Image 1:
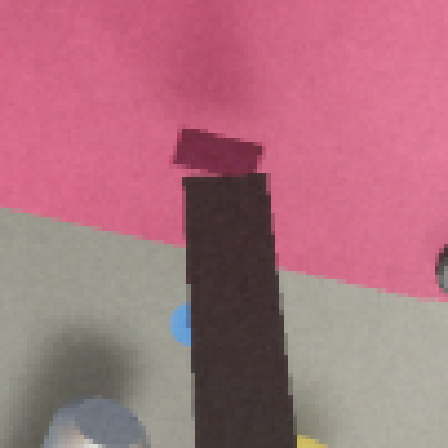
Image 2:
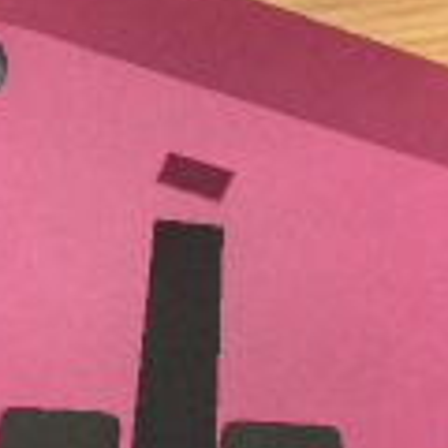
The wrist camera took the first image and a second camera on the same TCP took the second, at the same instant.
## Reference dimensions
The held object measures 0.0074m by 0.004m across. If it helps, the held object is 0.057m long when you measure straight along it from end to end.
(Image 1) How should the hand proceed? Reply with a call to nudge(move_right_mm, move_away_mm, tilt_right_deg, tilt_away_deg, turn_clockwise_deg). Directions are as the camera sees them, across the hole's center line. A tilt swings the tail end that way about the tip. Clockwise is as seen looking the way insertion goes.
nudge(-0.8, 1.9, -3, -2, 16)
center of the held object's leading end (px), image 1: (225, 192)
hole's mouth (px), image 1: (217, 156)
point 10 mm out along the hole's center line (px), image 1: (216, 220)
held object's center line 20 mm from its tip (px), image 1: (237, 346)
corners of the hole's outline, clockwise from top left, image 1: (183, 128), (263, 147), (251, 183), (171, 165)
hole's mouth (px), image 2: (195, 178)
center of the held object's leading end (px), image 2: (187, 237)
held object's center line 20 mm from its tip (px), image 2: (179, 356)
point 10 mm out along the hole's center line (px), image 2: (197, 232)
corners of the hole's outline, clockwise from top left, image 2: (169, 153), (234, 173), (220, 202), (156, 182)
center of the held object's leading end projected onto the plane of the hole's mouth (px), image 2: (186, 191)
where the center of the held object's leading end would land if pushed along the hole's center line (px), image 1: (226, 139)
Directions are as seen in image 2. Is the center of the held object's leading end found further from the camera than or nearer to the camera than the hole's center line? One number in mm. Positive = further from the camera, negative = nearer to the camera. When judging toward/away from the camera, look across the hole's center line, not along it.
1.8
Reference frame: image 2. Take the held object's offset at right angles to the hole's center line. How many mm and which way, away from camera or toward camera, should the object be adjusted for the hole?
1.8 mm toward the camera.
